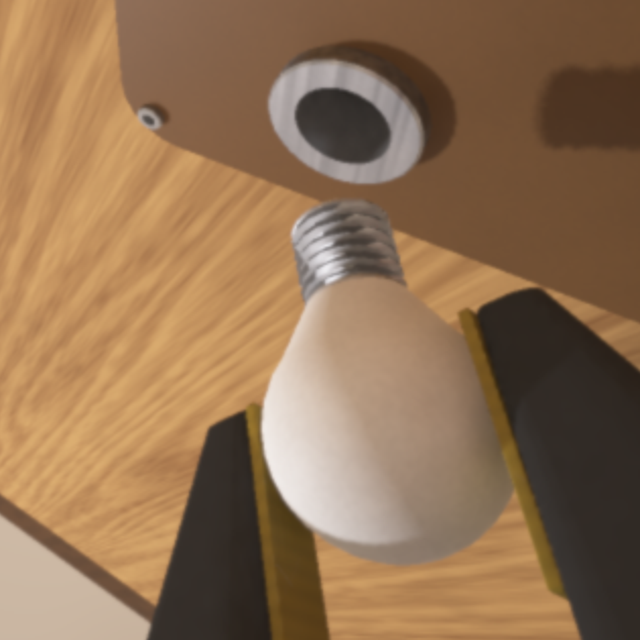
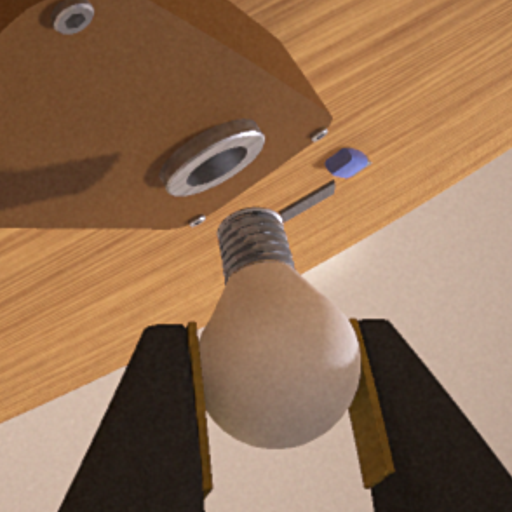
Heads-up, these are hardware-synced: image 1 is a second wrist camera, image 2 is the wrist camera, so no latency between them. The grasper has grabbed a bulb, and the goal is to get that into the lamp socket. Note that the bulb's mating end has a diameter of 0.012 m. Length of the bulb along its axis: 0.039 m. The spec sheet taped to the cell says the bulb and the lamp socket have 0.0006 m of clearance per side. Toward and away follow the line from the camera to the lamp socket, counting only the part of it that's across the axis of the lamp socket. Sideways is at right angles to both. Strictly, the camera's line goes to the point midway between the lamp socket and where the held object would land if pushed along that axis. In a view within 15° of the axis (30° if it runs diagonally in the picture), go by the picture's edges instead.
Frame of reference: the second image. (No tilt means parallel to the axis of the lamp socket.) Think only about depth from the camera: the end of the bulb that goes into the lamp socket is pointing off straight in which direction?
Away from the camera

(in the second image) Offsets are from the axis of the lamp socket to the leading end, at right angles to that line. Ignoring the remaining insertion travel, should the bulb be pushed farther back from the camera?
Yes.

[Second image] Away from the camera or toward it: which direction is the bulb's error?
Toward the camera.

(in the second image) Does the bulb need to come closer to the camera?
No.

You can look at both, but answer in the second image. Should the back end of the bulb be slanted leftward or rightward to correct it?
It should be slanted rightward.
